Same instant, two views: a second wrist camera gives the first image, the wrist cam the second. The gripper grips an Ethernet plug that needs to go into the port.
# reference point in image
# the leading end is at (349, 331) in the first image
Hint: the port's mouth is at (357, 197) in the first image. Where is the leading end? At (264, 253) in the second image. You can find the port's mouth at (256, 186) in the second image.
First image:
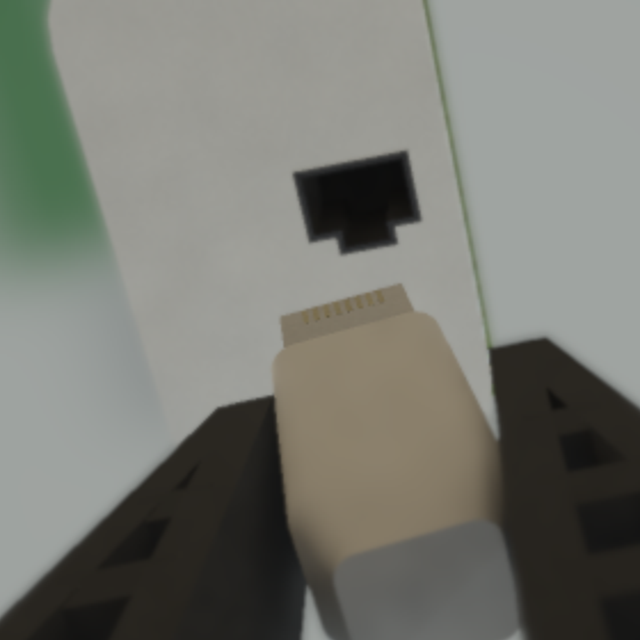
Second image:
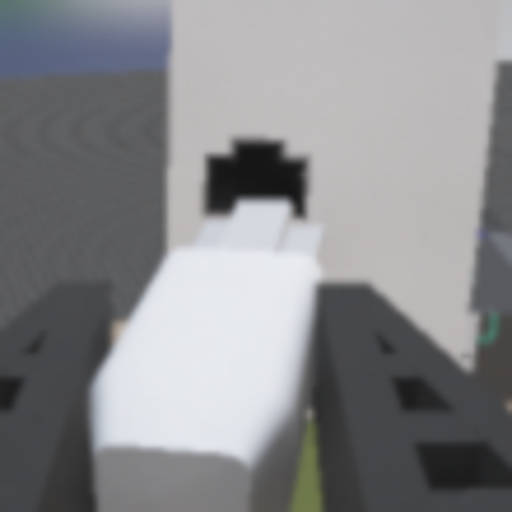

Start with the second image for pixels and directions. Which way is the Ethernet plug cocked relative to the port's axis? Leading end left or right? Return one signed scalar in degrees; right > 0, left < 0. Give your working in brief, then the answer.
Leading end at (264, 253)
30 mm back along its center line: (215, 390)
If it were straight, that would be at (275, 397)
The difference has a component of 59.6 px left
At about 13.07 px/mm, that's 59.6 / 13.07 = 4.6 mm
Its back end leans asin(4.6 / 30) = 9° that way, so its leading end points right
Final answer: 9

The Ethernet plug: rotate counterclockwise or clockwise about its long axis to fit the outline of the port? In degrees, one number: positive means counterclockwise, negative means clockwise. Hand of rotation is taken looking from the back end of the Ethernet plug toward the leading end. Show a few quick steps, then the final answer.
Across its leading end, its midline runs from (208, 250) to (322, 256)
Matched to the port, that would run from (208, 248) to (322, 258)
So it's rolled about 2° counterclockwise
Final answer: -2

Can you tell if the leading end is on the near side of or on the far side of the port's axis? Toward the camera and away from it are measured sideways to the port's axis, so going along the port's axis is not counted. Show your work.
The second image: leading end at (264, 253), port at (256, 186)
The first image: leading end at (349, 331), port at (357, 197)
Let g be the gap along the axis, d the offset away from the second image's camera, and s the offset to the right in the second image
s ≈ 0.5 mm
In the second image it looks 6.8 mm out along the axis: 0.31 g + 0.95 d = 6.8
In the first image it looks 12.3 mm out along the axis: 0.26 g - 0.85 d + 0.46 s = 12.3
Solving: g = 33.8 mm, d = -3.9 mm
Final answer: Near side

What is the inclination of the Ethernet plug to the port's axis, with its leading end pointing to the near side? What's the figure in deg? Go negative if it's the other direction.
-1

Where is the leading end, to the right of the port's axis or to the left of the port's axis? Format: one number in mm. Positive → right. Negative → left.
0.5

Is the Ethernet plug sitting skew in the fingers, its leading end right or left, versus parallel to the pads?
Right
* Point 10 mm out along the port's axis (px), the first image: (353, 220)
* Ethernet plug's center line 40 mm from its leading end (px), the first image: (413, 545)
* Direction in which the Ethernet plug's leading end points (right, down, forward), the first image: [-0.15, -0.36, 0.92]
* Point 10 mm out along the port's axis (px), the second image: (257, 212)
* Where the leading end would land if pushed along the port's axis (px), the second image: (257, 157)
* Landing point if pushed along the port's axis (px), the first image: (364, 228)

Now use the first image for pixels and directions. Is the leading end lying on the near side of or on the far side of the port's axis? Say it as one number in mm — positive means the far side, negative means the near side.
3.6

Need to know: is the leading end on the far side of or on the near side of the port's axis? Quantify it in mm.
Far side, 3.6 mm

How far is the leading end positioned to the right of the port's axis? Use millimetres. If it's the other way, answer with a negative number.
1.3

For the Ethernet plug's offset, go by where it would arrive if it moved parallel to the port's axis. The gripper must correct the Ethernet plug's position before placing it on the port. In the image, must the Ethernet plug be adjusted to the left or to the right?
To the left
